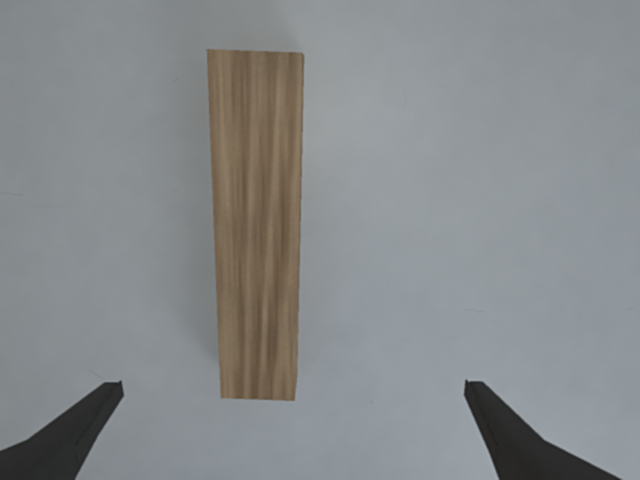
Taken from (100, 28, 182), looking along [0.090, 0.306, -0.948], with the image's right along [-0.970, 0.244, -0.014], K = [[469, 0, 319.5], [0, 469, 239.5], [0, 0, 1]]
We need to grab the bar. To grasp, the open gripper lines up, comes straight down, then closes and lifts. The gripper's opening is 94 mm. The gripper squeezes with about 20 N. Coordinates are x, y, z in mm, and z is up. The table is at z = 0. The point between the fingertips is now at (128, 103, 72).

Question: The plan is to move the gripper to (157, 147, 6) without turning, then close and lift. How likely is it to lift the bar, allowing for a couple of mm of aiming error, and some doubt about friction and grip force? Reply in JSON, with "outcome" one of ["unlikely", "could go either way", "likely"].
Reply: {"outcome": "could go either way"}

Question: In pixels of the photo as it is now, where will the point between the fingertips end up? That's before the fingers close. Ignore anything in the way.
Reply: (266, 388)
